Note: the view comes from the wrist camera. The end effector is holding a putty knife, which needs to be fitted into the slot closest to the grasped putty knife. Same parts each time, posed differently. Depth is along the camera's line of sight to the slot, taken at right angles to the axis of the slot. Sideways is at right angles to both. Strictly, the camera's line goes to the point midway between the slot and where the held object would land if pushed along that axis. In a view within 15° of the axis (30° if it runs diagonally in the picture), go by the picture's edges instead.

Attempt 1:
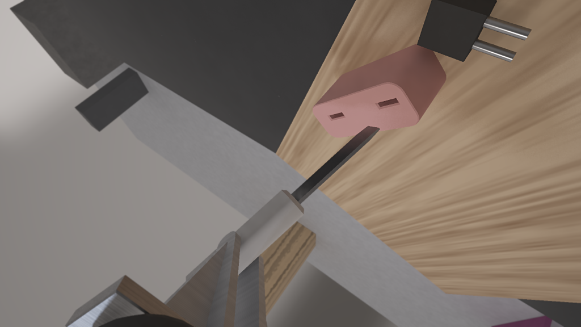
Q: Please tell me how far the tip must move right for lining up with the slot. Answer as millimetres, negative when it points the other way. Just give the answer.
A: -2.0
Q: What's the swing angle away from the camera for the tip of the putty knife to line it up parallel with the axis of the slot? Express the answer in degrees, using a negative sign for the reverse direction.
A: 17
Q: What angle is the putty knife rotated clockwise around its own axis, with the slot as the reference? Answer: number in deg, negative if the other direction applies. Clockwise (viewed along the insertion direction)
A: 0
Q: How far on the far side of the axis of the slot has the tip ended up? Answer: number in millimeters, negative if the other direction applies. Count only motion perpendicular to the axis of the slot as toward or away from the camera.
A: 1.0
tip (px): [373, 127]

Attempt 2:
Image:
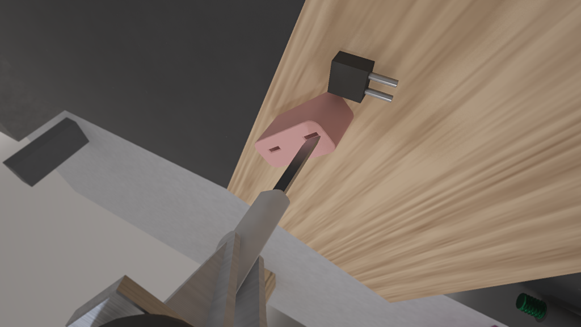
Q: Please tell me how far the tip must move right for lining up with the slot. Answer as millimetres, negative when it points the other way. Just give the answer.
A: -2.5
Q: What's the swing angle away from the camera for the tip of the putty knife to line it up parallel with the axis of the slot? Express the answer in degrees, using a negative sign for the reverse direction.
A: -5
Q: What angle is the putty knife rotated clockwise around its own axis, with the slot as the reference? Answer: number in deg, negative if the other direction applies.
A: 5
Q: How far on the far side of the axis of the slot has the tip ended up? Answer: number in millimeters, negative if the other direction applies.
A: -5.4
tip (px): [314, 137]

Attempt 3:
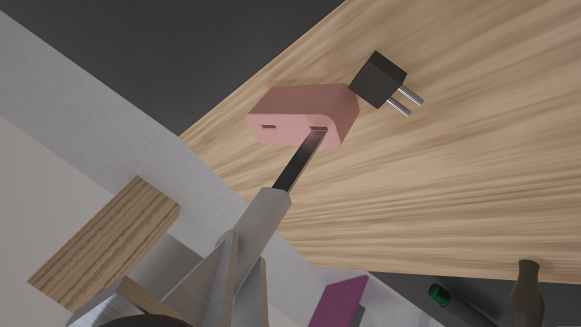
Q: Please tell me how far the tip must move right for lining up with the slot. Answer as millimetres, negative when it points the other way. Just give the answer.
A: -1.5
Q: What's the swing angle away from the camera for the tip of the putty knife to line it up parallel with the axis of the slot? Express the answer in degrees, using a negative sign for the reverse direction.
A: 0
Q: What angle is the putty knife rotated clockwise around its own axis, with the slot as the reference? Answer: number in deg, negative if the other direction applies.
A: 1
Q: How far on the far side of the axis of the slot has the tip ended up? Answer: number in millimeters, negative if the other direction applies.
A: -1.5
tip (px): [319, 131]

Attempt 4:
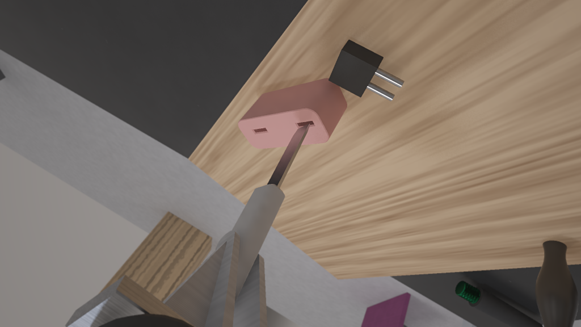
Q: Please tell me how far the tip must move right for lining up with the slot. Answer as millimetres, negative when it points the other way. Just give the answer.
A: -0.3
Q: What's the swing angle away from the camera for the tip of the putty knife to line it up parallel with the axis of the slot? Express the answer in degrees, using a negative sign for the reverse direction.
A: -2
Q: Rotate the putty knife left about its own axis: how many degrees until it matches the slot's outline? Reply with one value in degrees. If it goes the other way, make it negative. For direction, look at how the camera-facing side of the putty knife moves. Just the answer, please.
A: -13
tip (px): [303, 126]

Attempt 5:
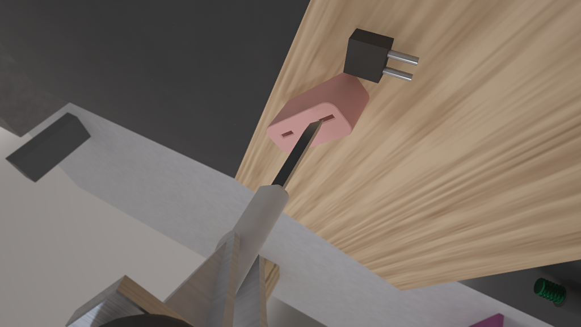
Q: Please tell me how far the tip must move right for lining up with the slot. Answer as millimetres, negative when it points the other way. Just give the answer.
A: 4.3
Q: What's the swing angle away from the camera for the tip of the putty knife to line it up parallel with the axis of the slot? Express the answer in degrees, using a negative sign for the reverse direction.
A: 2
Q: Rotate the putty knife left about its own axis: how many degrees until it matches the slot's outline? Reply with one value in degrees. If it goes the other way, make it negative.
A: 4
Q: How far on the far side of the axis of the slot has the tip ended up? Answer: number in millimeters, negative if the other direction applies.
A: -6.0
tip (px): [316, 121]

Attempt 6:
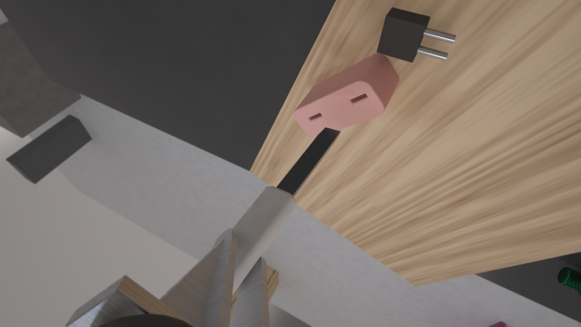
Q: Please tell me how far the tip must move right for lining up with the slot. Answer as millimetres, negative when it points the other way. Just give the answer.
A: 3.5
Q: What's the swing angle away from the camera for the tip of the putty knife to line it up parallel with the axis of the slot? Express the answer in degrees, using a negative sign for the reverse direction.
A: 5
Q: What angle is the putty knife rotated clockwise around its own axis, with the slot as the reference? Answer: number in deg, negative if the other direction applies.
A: 32
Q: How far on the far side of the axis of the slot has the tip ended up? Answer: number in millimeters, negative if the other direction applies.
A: 3.6
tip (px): [333, 129]

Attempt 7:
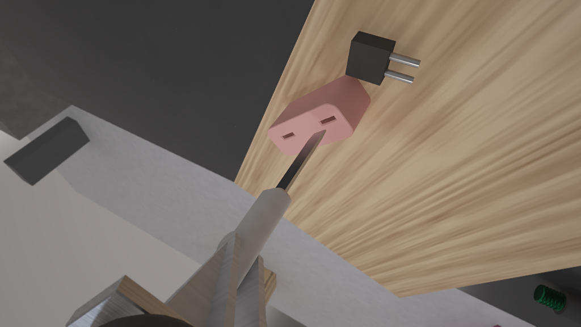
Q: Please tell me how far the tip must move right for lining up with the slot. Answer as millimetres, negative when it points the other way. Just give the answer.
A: 0.0
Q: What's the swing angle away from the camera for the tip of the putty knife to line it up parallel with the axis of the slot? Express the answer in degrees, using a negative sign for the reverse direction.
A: 0
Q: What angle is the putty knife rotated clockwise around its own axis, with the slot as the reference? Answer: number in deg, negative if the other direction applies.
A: 0
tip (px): [320, 131]

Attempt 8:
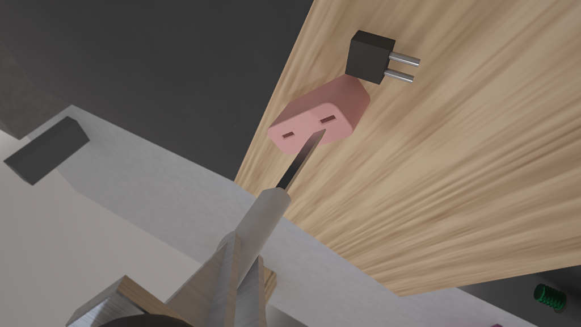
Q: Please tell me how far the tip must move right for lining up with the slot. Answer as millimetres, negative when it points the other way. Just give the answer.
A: 0.0
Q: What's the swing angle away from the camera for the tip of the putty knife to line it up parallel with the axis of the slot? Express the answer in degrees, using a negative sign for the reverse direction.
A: 0
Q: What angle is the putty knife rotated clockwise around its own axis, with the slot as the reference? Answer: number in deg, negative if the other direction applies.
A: 0
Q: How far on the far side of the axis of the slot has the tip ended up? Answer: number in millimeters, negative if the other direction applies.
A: 0.0
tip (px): [319, 131]
